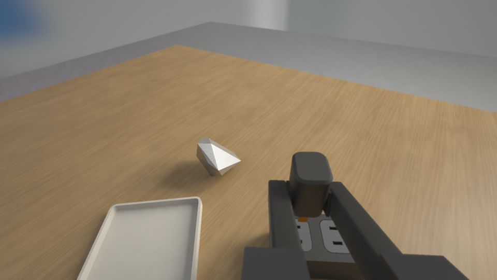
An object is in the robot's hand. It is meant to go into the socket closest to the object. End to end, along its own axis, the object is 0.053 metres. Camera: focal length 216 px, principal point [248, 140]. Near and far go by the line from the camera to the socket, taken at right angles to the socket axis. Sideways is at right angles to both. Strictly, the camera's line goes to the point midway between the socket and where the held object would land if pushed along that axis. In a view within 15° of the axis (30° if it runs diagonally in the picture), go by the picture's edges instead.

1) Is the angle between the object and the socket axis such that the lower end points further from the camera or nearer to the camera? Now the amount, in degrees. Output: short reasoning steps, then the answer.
If it were straight, the object would be seen about 34° from end-on
It's seen about 34° from end-on
Its top leans 34 - 34 = 0°
Final answer: 0°
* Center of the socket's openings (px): [296, 233]
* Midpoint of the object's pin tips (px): [301, 213]
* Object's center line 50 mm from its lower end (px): [311, 168]
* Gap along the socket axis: 29.5 mm
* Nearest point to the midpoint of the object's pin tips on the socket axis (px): [301, 214]
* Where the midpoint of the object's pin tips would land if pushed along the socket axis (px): [296, 233]
